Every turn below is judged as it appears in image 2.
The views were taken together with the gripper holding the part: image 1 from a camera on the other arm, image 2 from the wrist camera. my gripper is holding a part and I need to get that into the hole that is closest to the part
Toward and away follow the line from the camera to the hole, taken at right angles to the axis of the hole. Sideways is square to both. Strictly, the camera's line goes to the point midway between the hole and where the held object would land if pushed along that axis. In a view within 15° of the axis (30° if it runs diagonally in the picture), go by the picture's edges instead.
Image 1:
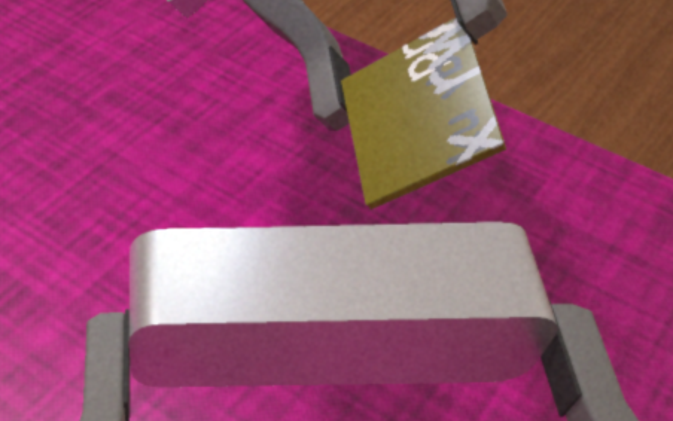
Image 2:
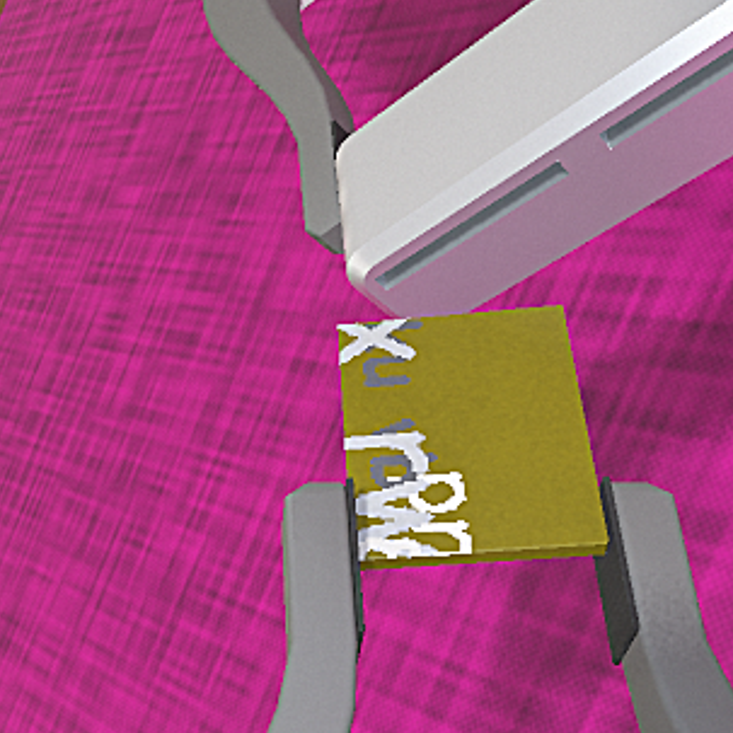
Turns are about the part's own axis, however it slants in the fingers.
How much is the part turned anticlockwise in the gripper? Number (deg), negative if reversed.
8
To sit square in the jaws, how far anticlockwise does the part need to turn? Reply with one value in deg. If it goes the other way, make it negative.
-8
